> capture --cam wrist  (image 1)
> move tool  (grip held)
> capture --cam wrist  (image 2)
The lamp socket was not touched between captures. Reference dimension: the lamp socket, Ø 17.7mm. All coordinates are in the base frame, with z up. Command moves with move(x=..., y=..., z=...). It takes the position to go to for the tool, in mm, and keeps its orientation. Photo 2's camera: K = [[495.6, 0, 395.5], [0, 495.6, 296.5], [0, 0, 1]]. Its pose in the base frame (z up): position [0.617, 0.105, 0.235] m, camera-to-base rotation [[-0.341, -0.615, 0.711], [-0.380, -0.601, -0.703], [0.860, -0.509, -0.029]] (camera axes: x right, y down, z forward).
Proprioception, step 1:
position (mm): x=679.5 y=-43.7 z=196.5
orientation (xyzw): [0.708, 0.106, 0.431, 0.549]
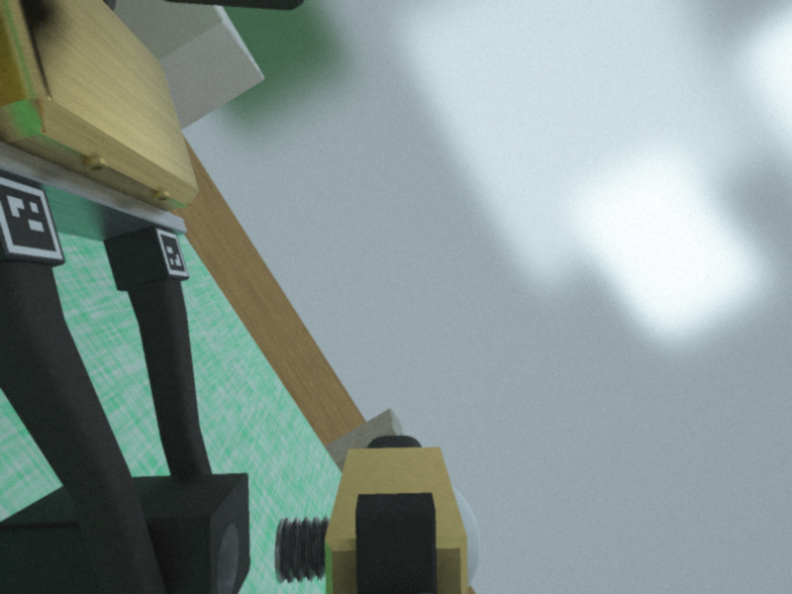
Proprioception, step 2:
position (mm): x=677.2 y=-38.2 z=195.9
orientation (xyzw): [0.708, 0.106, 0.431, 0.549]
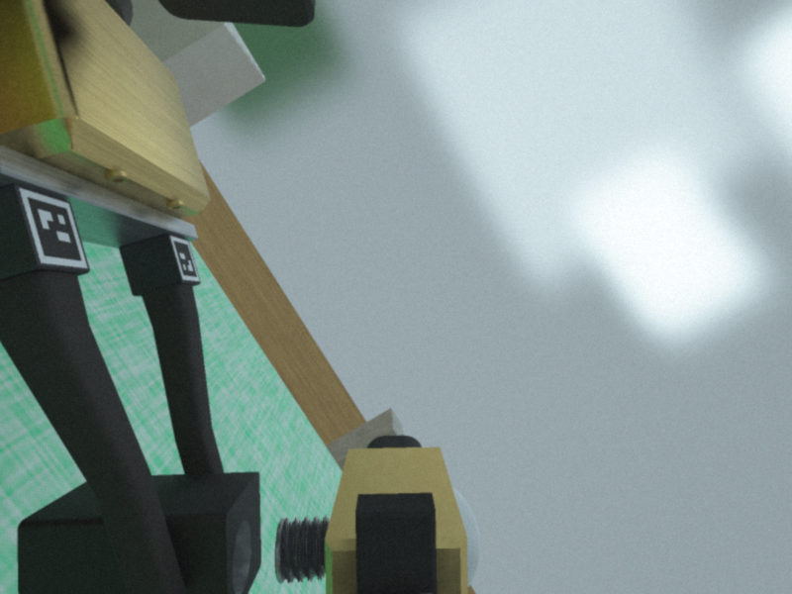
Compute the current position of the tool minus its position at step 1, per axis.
x=-2.3 y=5.5 z=-0.6

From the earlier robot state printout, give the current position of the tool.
x=677.2 y=-38.2 z=195.9

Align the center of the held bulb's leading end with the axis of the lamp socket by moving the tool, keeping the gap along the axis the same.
move(x=674.3, y=-34.1, z=196.7)
